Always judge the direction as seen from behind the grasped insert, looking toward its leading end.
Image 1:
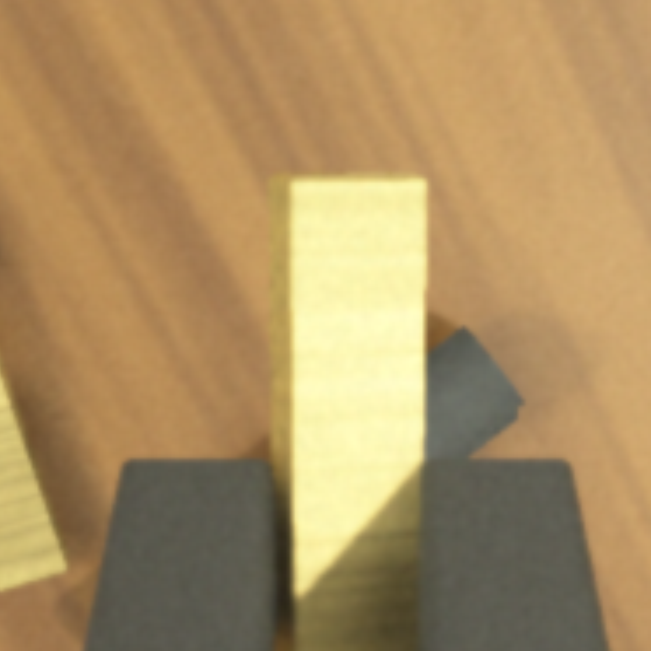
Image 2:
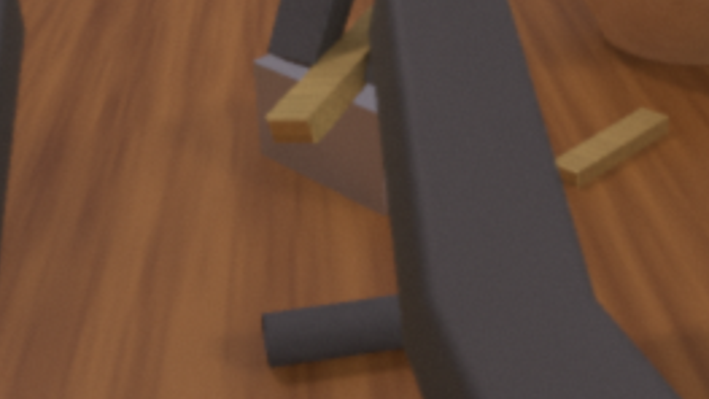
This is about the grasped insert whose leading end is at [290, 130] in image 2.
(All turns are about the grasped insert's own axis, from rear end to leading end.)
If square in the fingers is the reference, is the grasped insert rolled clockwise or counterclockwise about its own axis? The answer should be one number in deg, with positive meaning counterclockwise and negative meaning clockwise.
-19
